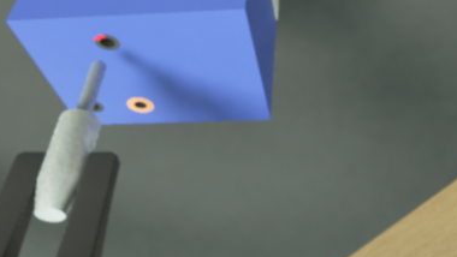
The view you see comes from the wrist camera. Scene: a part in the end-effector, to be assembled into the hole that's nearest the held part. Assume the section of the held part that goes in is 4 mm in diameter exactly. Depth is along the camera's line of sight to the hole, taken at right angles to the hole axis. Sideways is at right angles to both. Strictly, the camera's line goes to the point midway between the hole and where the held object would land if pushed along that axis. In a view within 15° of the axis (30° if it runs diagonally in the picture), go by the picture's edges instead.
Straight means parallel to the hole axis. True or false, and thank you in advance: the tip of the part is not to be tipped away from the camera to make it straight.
True
